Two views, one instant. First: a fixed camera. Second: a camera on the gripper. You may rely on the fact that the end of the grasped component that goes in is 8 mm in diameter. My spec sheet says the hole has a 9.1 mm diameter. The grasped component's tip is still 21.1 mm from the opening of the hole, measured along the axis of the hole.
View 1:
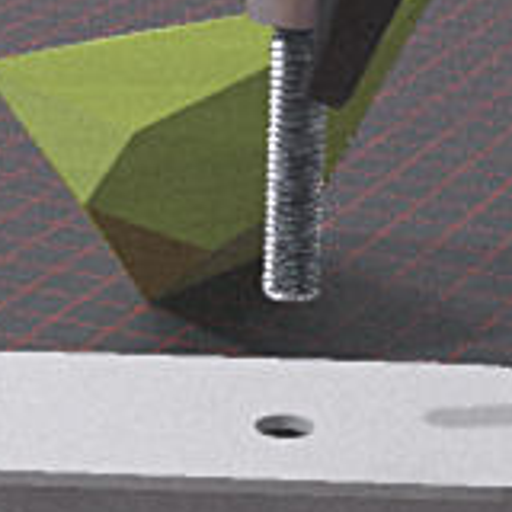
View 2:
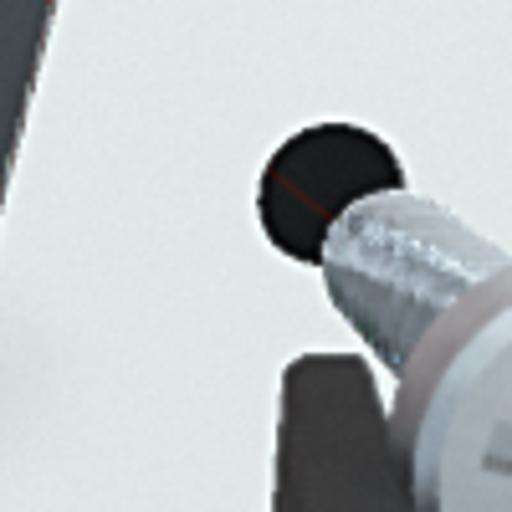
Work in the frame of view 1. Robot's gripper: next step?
It's lined up and straight, so push it straight in.
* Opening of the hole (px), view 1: (284, 426)
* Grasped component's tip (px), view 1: (291, 292)
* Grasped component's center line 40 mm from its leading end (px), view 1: (301, 20)
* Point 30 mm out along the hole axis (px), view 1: (291, 233)
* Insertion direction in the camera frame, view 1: [0.01, 0.91, 0.42]
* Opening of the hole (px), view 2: (332, 197)
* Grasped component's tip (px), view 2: (393, 261)
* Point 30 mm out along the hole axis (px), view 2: (428, 288)
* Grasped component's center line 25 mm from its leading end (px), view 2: (494, 357)
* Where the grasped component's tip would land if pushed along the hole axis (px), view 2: (330, 201)
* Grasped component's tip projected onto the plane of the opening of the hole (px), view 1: (286, 426)
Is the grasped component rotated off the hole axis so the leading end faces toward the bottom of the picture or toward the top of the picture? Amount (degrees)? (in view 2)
0 deg
